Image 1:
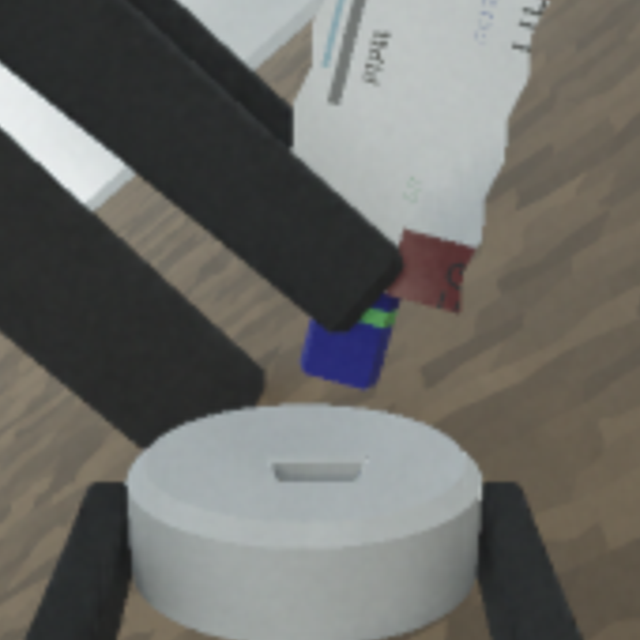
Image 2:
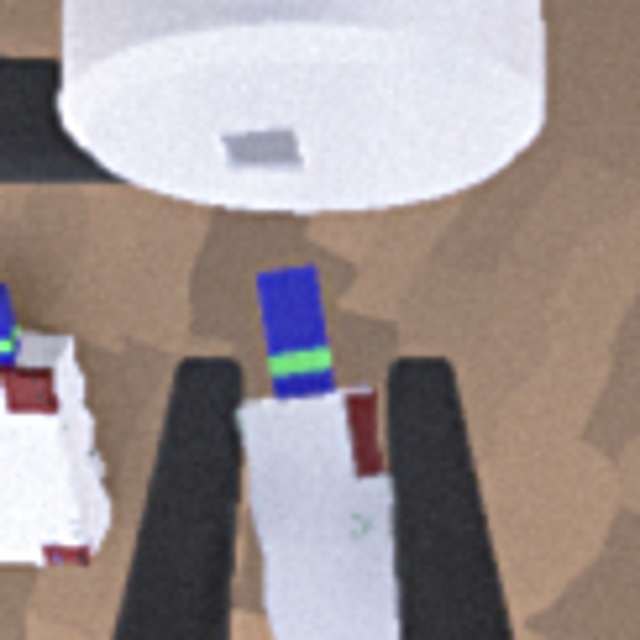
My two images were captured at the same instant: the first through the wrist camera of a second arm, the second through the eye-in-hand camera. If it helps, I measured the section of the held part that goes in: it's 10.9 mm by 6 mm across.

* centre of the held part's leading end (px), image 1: (336, 378)
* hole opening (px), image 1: (317, 469)
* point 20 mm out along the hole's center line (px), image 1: (318, 324)
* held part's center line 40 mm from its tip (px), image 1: (418, 68)
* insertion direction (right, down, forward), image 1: [0.00, 0.92, 0.40]
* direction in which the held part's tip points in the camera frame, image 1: [-0.25, 0.93, 0.27]
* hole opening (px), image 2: (261, 152)
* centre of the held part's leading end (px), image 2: (285, 271)
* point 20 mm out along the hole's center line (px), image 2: (260, 341)
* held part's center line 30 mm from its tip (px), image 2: (330, 558)
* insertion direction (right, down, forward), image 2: [-0.01, -0.98, 0.19]
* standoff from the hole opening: 12.0 mm
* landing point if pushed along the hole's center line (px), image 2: (286, 159)
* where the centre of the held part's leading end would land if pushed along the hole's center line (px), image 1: (335, 463)

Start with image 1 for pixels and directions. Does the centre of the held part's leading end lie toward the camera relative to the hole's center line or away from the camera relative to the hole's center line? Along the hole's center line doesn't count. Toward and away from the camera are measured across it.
away

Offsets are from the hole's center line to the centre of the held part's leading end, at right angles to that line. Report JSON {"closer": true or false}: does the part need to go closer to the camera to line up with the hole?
{"closer": true}

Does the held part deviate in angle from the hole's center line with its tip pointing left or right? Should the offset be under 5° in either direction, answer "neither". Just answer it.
left

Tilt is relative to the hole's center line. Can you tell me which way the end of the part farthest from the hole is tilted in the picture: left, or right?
Right

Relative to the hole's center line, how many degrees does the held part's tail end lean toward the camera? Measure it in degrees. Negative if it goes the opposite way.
-7
